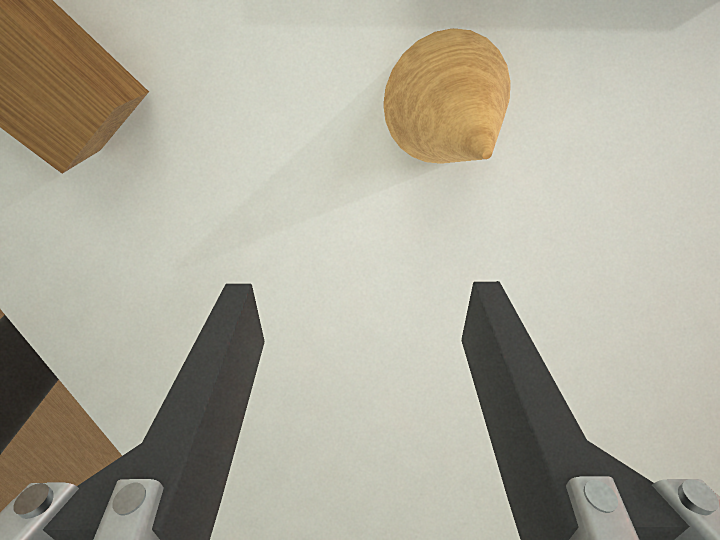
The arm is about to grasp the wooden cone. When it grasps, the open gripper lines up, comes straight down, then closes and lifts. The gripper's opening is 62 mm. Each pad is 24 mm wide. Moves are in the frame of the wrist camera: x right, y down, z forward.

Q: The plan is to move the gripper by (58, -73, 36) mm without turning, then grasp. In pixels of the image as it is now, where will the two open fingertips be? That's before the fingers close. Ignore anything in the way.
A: (430, 117) and (588, 115)

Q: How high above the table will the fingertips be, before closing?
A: 61 mm

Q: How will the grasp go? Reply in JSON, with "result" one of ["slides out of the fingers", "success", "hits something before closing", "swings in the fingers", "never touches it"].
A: {"result": "success"}
